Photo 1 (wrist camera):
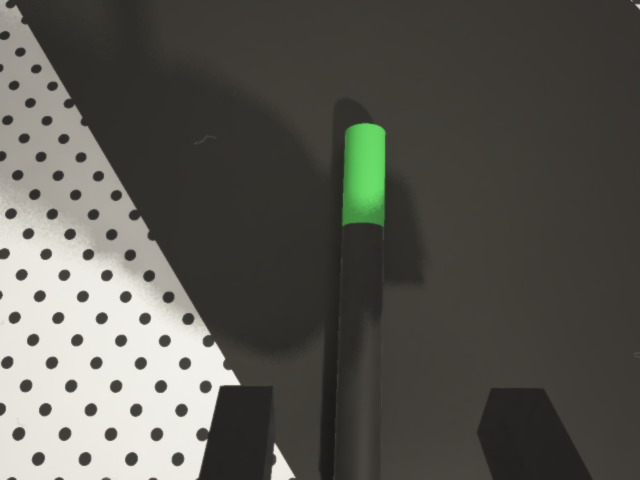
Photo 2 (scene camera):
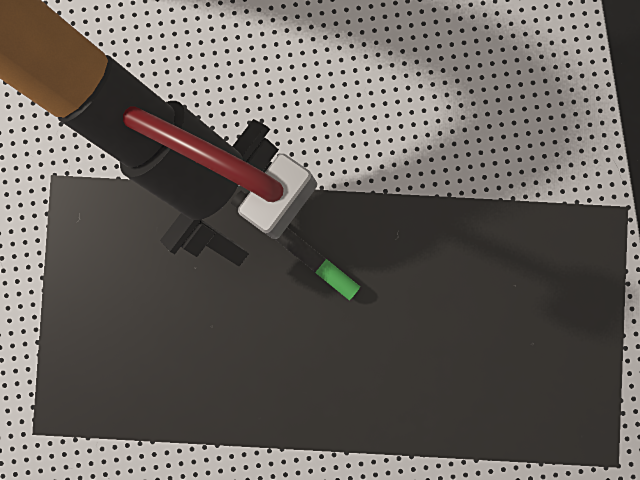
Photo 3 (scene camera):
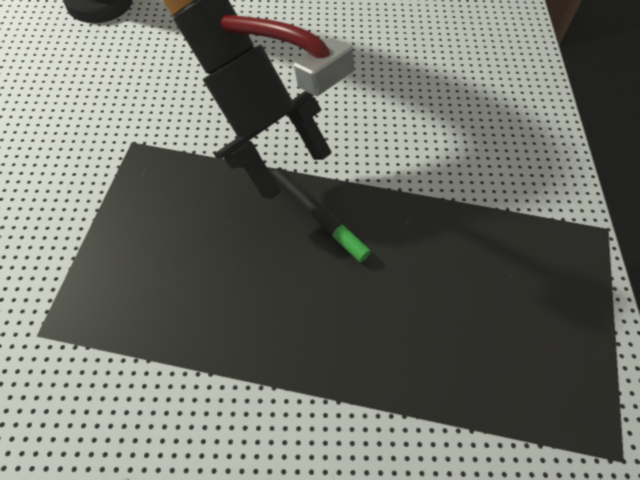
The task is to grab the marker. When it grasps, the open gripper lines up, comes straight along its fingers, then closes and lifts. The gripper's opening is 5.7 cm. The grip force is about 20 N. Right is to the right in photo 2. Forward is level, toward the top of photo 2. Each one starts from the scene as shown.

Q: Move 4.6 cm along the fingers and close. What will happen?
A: It's held firmly, and lifts cleanly.

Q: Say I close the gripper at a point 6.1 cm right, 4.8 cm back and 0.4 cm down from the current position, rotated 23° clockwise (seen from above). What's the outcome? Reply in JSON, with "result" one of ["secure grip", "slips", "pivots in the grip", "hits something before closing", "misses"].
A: {"result": "misses"}

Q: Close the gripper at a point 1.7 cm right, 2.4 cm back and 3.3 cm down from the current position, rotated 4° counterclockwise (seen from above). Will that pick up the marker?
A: Yes.

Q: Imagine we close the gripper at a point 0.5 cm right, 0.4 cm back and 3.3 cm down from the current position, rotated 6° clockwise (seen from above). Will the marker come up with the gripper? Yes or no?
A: Yes

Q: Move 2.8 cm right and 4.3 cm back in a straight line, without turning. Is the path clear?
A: Yes

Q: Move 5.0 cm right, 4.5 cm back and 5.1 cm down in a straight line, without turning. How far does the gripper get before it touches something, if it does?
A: About 6.5 cm

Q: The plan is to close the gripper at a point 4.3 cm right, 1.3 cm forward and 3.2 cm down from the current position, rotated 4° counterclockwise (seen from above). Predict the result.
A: A finger hits the marker on the way in.

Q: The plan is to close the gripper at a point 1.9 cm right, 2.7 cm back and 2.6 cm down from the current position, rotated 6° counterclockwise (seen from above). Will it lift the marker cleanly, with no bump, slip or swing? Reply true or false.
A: false

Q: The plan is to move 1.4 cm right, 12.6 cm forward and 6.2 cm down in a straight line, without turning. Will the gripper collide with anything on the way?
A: Yes.

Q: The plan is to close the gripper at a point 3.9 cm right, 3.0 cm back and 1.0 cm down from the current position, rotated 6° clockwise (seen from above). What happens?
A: The fingers miss it, and close on air.
